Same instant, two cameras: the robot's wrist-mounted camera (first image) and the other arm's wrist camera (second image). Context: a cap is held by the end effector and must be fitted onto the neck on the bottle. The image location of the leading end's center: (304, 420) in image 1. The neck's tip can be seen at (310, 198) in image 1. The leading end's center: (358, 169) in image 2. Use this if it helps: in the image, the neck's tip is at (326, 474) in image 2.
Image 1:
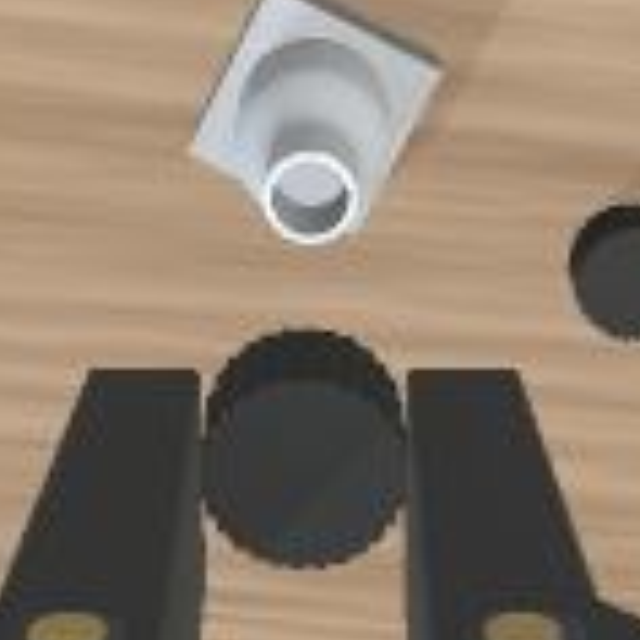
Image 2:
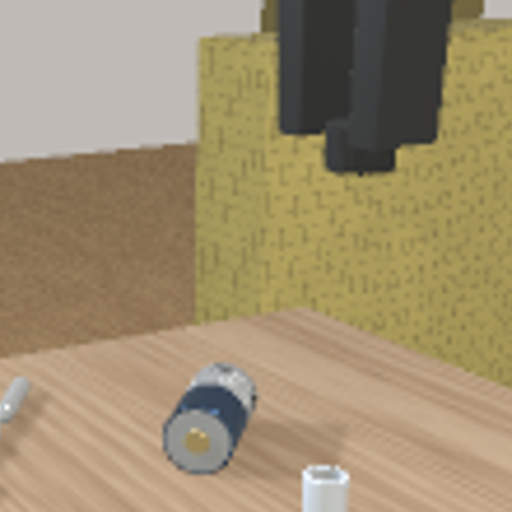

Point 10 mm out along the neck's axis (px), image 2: (327, 438)
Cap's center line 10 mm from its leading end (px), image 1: (303, 469)
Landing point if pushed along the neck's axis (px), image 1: (314, 154)
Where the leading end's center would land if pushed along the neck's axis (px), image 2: (343, 470)
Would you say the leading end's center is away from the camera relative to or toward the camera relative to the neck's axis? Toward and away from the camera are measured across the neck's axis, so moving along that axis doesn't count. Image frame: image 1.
Toward
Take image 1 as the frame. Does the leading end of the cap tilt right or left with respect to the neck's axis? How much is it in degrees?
0°
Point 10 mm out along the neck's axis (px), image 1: (308, 224)
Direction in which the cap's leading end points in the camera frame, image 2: [0.02, 0.95, 0.30]
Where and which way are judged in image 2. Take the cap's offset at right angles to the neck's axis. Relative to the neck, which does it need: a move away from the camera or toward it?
toward
